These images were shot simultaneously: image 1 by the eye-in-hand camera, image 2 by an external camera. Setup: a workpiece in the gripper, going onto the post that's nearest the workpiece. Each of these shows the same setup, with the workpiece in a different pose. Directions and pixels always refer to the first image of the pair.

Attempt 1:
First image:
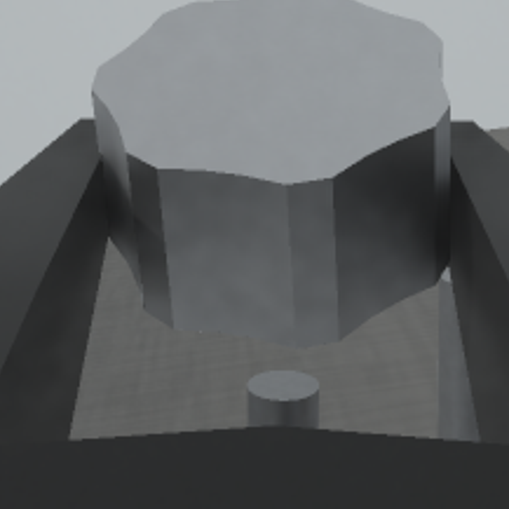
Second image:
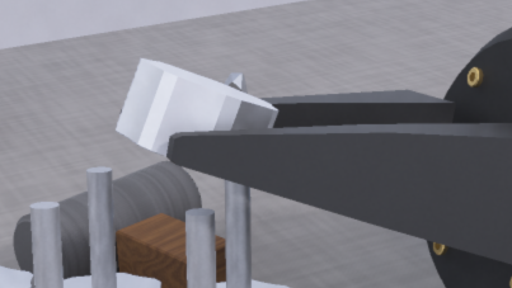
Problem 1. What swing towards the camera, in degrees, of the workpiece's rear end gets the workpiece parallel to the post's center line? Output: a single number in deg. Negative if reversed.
-21.6

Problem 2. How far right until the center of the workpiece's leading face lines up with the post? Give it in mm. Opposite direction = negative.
0.1
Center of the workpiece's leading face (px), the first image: (282, 226)
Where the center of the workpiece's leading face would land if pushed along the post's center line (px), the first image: (281, 370)

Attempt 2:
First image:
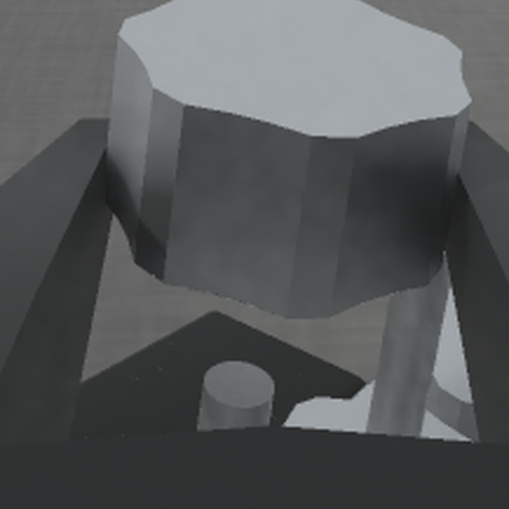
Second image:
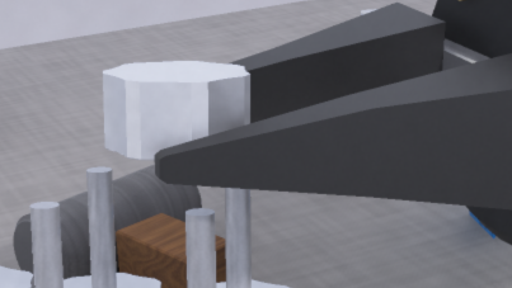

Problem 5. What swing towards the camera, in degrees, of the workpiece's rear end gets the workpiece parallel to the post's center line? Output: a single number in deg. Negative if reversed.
-0.5

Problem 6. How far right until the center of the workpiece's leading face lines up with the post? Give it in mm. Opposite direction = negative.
-0.9
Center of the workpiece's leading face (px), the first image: (275, 215)
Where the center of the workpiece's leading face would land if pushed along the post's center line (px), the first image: (253, 357)
